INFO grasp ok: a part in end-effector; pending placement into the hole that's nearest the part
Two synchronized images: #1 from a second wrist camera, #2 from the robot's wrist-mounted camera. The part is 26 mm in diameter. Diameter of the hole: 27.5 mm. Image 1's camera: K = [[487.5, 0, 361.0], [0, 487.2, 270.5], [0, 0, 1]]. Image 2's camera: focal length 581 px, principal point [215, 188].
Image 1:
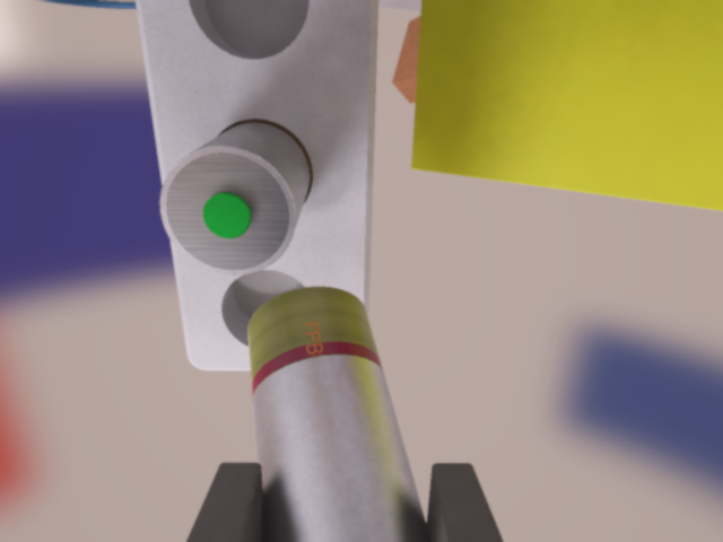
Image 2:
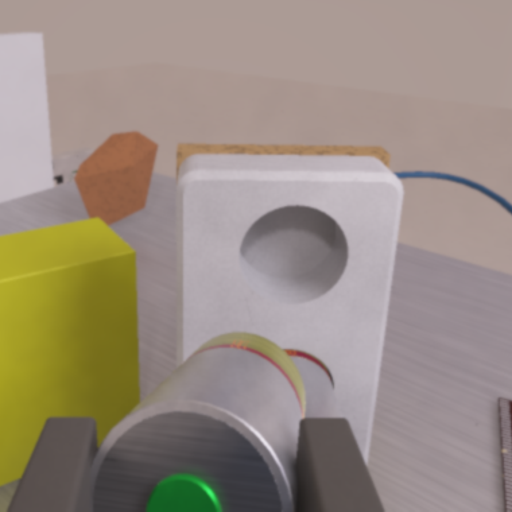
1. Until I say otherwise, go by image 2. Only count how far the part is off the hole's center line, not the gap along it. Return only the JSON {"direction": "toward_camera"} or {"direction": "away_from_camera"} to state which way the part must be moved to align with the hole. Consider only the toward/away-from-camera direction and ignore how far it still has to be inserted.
{"direction": "toward_camera"}
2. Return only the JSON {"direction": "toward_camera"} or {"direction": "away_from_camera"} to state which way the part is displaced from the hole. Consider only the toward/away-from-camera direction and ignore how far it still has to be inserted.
{"direction": "away_from_camera"}
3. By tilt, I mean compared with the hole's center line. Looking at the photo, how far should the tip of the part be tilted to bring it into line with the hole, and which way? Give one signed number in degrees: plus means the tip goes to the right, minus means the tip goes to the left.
-6°
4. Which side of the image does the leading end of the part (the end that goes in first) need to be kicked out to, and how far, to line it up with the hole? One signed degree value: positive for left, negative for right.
6°
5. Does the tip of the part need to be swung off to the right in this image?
No.
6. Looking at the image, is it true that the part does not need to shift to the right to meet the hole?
No
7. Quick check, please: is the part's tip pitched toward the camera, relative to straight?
No
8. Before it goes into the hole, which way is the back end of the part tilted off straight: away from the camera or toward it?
The back end is tilted 25° toward the camera.
